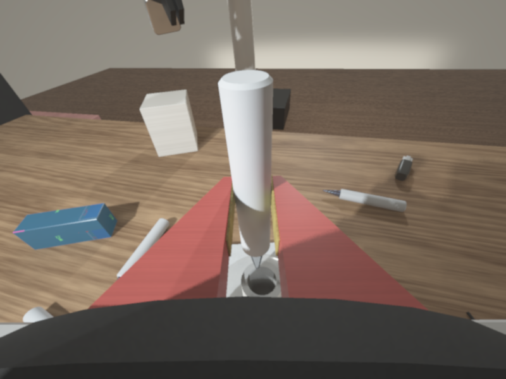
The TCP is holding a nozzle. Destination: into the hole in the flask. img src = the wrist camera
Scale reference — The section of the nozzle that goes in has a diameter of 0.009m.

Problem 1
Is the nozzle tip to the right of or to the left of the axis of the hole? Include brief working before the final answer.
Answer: Tip at [257, 267], hole at [261, 280]
Gap along the axis ≈ 6.0 mm
Pushed straight in, it lands at [257, 272]
Its miss has a component of 4.0 px to the left
Scale that way ≈ 1.86 px/mm
Offset = 4.0 / 1.86 = 2.2 mm
=> left
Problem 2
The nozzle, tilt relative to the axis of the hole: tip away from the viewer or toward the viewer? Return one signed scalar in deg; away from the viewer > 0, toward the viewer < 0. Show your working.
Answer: If it were straight, the nozzle would be seen about 28° from end-on
It's seen about 27° from end-on
Its upper end leans 28 - 27 = 1° toward the viewer, so its tip points away from the viewer
=> 1
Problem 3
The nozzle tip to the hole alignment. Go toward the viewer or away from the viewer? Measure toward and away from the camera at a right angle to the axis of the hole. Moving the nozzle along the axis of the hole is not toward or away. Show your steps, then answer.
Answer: Tip at [257, 267], hole at [261, 280]
Gap along the axis ≈ 6.0 mm
Pushed straight in, it lands at [257, 272]
Its miss has a component of 7.4 px away from the viewer
Scale that way ≈ 1.81 px/mm
Offset = 7.4 / 1.81 = 4.1 mm
=> toward
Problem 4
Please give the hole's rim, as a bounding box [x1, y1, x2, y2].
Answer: [247, 266, 276, 295]
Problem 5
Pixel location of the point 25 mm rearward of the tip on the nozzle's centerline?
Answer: [255, 240]
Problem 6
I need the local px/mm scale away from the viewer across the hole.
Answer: 1.9
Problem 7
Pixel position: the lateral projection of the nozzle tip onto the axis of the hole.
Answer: [261, 274]
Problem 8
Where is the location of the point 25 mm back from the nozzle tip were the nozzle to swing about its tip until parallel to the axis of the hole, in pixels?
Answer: [255, 239]
